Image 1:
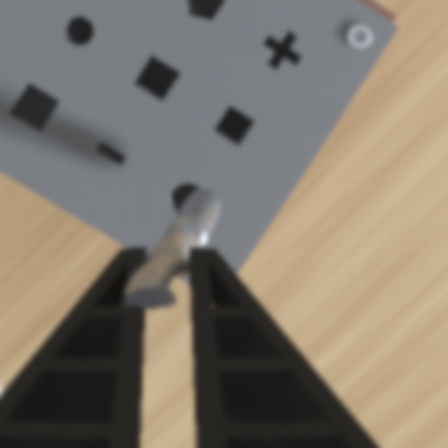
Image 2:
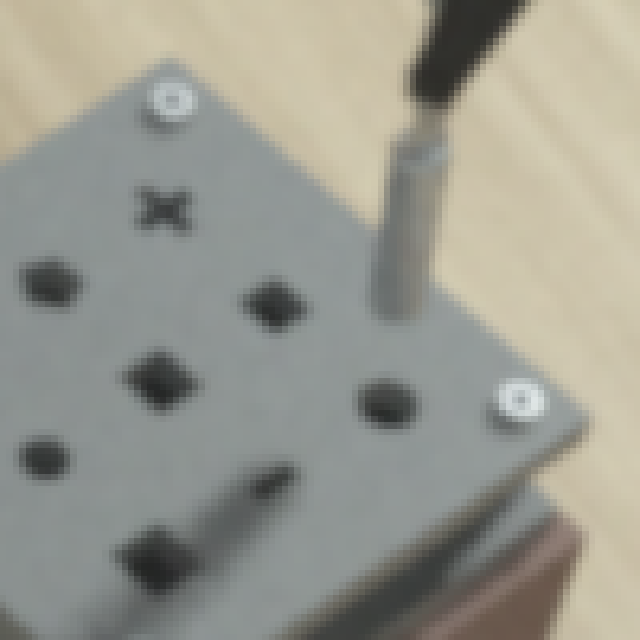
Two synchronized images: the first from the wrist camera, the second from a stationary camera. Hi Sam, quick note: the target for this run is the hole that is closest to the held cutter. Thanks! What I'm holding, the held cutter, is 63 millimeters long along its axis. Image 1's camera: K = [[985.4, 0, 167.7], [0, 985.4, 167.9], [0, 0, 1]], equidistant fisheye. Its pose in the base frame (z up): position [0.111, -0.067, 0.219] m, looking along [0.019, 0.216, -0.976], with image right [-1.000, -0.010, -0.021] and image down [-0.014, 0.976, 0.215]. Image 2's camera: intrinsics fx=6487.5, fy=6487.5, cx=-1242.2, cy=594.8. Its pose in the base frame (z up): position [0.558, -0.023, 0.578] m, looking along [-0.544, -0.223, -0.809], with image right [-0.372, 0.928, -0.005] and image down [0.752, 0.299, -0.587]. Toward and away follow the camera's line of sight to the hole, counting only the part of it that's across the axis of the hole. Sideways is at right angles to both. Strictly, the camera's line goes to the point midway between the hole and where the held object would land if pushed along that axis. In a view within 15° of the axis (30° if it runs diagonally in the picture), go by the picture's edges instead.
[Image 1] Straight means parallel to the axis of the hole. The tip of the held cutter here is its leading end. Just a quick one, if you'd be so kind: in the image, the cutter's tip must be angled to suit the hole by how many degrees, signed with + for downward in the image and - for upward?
-5°
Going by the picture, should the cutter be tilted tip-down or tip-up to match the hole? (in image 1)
tip-up
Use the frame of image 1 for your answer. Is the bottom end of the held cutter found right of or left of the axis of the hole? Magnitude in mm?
right, 3.0 mm
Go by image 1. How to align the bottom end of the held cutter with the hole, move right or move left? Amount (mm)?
left, 3.0 mm
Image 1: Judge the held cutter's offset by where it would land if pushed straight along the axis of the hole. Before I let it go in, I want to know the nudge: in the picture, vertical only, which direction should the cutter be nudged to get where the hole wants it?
Down
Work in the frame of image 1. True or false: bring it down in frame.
True
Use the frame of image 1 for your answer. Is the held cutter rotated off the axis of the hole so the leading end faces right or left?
right
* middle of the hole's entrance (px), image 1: (187, 199)
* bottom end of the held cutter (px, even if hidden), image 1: (204, 204)
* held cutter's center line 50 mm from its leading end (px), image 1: (165, 272)
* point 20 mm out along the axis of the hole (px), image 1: (187, 229)
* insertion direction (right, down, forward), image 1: [0.02, -0.22, 0.98]
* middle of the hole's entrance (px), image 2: (387, 404)
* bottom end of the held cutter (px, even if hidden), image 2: (396, 303)
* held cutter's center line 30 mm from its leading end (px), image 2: (423, 135)
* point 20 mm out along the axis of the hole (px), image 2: (426, 284)
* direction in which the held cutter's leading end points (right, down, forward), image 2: [0.12, 0.52, 0.85]
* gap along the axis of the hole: 12.3 mm
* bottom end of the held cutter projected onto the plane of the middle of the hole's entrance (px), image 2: (372, 376)
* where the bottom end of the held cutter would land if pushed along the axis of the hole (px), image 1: (203, 188)
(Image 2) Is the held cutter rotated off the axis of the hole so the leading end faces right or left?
right
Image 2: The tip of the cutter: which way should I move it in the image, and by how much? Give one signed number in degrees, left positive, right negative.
5°
